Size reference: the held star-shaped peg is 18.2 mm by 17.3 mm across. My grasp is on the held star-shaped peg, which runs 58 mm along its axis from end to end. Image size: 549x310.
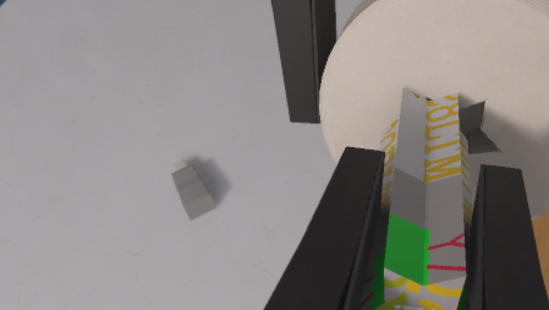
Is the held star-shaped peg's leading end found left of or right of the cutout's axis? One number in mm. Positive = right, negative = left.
-6

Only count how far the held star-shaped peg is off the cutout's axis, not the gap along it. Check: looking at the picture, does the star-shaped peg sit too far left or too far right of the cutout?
Too far left

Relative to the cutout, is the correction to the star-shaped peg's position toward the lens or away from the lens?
Away from the lens

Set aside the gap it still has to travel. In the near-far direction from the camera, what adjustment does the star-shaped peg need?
Move it farther from the camera.

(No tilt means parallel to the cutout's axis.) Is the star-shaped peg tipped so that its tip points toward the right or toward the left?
Its tip points toward the left.

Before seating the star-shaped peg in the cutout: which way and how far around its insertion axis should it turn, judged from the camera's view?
counterclockwise 4°

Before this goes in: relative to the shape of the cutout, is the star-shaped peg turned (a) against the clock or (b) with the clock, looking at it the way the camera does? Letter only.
b

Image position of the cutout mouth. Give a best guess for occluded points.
[454, 135]

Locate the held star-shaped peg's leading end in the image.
[426, 123]

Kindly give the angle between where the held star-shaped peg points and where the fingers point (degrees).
4°

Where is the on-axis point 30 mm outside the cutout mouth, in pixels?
[446, 217]

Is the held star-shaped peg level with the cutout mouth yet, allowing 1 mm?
Yes

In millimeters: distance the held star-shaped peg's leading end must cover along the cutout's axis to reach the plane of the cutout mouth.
1 mm

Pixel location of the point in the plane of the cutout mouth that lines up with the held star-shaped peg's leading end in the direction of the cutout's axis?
[426, 121]

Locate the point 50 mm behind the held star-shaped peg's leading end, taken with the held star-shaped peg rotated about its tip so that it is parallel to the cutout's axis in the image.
[401, 276]
